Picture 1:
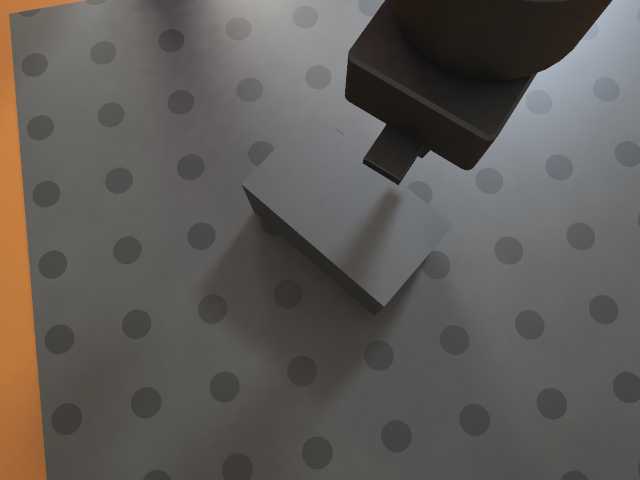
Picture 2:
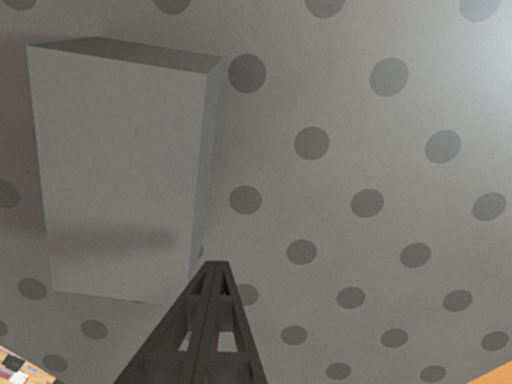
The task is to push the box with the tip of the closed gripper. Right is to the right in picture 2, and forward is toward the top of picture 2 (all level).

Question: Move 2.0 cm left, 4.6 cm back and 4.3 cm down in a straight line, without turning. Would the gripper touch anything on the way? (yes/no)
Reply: yes
